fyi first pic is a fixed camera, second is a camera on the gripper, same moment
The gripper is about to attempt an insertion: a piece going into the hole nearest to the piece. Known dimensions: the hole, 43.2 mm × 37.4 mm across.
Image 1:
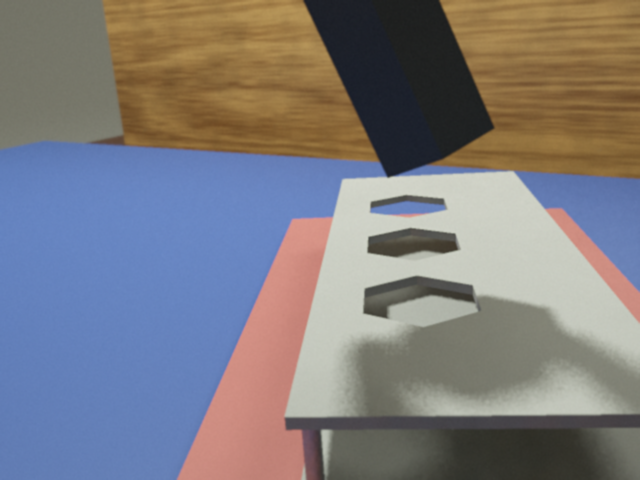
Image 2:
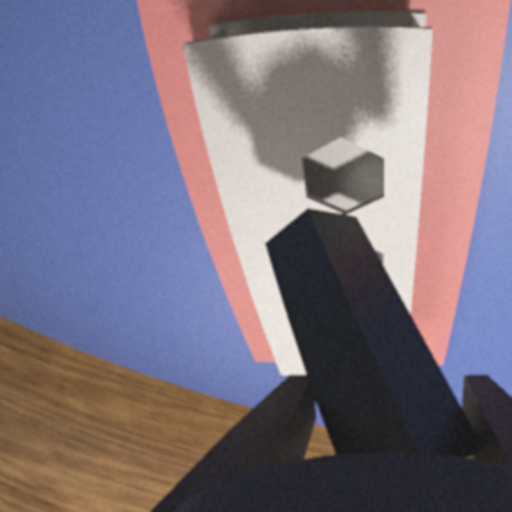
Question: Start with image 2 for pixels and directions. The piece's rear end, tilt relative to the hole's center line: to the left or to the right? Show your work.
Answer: Leading end at [314, 248]
50 mm back along its center line: [362, 361]
If it were straight, that would be at [295, 368]
The difference has a component of 66.1 px to the right
At about 3.42 px/mm, that's 66.1 / 3.42 = 19.3 mm
Its rear end leans asin(19.3 / 50) = 23° that way, so its leading end points to the left
So: right
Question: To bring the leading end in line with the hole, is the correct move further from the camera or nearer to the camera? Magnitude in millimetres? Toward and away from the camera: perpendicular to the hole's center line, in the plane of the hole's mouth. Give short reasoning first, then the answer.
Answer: Image 2: leading end at [314, 248], hole at [343, 178]
Image 1: leading end at [437, 149], hole at [419, 298]
Let g be the gap along the axis, d the offset away from image 2's camera, and s the offset to the right in image 2
s ≈ -6.9 mm
In image 2 it looks 26.7 mm out along the axis: 0.56 g + 0.83 d + 0.03 s = 26.7
In image 1 it looks 45.4 mm out along the axis: 0.92 g + 0.39 d + 0.07 s = 45.4
Solving: g = 50.6 mm, d = -1.7 mm
So: 1.7 mm further
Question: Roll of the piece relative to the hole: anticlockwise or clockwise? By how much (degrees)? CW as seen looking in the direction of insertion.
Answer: 1° anticlockwise
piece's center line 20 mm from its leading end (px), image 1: [410, 88]
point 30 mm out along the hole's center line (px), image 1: [417, 212]
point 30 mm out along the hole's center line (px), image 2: [337, 219]
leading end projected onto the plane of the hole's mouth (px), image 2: [329, 172]
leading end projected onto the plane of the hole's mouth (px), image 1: [439, 302]
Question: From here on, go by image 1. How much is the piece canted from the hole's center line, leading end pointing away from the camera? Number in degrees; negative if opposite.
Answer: -1
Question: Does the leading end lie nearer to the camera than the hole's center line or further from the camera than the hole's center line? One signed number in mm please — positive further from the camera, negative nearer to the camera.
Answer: -2.9
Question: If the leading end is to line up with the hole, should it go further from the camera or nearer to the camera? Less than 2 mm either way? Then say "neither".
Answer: further
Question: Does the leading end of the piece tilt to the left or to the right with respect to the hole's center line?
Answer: right
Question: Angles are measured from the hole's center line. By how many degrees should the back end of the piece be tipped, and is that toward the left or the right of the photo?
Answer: 23°, toward the right.
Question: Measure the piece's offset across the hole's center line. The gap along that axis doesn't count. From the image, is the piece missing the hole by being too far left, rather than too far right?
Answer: No
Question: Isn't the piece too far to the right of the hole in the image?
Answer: Yes
